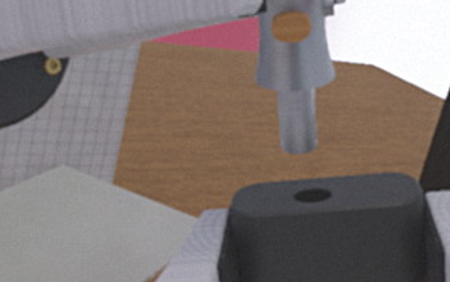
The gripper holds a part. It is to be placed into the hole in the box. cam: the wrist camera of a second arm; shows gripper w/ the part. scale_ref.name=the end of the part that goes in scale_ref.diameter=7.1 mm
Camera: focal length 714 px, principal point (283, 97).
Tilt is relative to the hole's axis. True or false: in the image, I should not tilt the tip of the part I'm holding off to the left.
True
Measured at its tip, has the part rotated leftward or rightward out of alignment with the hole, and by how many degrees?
Leftward, 2°
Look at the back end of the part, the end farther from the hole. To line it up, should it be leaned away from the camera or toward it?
Away
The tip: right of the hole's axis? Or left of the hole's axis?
left
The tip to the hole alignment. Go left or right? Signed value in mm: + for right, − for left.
1.8
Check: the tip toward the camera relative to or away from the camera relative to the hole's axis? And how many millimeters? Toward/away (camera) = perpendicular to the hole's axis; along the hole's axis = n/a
away, 0.8 mm
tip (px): (299, 146)
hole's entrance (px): (312, 195)
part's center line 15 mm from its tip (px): (295, 75)
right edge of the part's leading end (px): (317, 145)
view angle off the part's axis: 63°
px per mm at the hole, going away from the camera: 1.9
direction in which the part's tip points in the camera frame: [0.06, 0.92, 0.38]
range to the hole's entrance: 14.3 cm
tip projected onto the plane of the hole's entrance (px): (303, 194)
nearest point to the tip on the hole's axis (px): (308, 146)
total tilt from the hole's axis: 9°
